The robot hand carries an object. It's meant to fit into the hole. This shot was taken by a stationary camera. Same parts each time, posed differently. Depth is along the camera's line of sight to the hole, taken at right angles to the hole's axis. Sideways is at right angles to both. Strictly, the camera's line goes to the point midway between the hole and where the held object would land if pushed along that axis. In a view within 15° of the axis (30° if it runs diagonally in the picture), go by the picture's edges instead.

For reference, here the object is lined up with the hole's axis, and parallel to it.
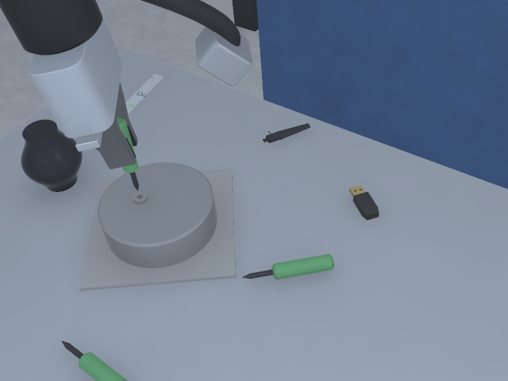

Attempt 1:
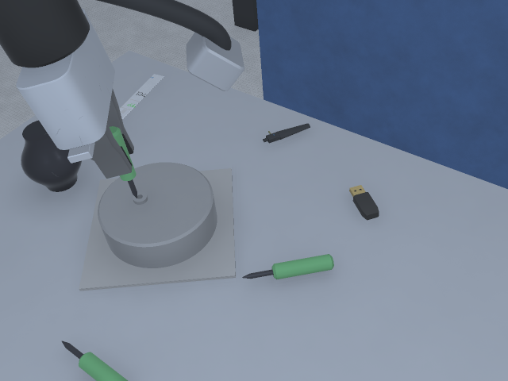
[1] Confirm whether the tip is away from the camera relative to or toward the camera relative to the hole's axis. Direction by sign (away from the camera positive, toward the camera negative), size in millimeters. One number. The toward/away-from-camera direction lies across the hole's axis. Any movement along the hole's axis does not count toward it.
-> -7
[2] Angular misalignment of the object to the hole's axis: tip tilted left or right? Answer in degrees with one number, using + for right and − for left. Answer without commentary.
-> 3
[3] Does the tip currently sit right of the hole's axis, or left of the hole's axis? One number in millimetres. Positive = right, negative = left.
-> -3
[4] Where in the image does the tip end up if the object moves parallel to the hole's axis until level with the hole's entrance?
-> [138, 202]

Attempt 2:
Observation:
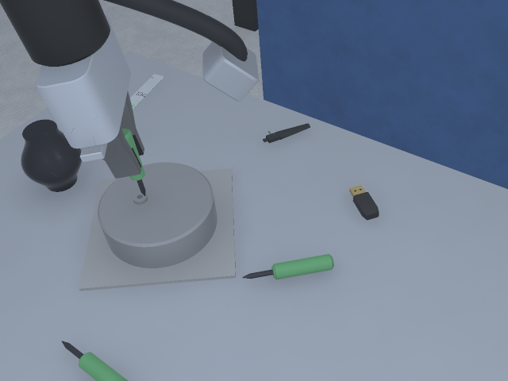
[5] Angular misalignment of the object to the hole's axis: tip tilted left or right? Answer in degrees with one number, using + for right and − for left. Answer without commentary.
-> 2
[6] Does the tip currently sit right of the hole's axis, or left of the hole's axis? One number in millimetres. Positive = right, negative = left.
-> 5
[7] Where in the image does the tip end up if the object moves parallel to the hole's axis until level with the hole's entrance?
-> [145, 196]

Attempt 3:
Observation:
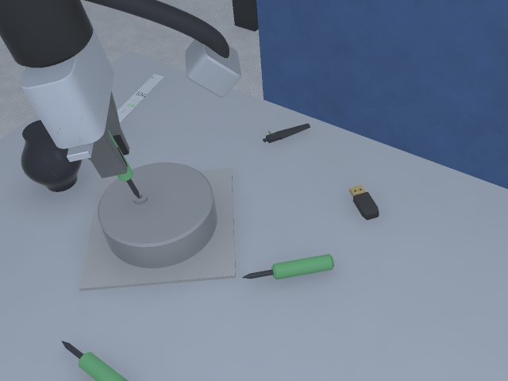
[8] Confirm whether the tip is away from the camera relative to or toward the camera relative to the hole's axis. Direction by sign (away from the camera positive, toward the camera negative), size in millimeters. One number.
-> -2
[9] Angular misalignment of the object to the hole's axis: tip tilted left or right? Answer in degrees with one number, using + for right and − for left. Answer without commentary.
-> 11
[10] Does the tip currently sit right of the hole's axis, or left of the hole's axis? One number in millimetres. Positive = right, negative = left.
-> -1
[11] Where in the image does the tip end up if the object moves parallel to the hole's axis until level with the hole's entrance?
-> [139, 198]

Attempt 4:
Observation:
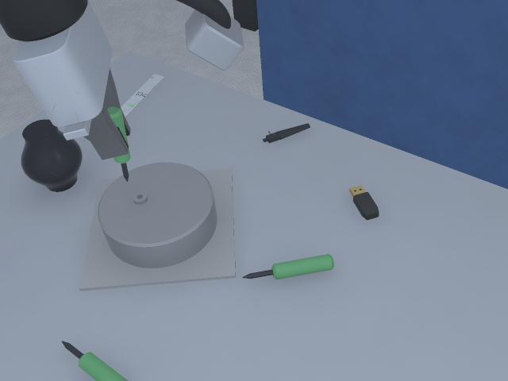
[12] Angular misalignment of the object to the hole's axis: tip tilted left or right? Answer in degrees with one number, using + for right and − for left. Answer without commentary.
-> -4
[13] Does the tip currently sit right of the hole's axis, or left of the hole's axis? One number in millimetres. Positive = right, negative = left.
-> -6
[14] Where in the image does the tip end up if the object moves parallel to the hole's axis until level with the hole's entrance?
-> [132, 197]
